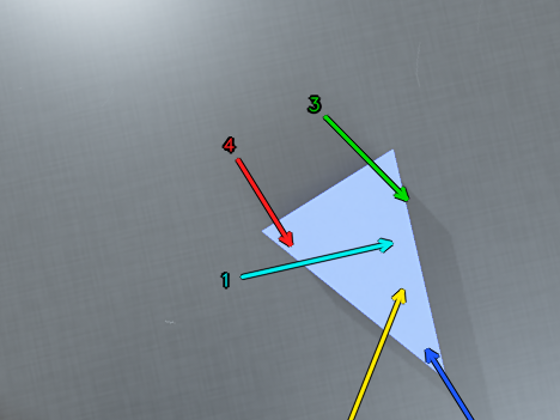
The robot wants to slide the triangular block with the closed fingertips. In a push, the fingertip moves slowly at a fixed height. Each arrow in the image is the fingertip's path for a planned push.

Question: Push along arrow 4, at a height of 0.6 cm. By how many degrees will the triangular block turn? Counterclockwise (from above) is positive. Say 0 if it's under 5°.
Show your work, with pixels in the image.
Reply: The push goes from (238, 160) to (290, 244).
In the image, it goes mostly down.
The center of mass is at (363, 248).
The push's line passes left of the center of mass.
Pushing down, left of the center of mass, turns it counterclockwise.
Answer: 29
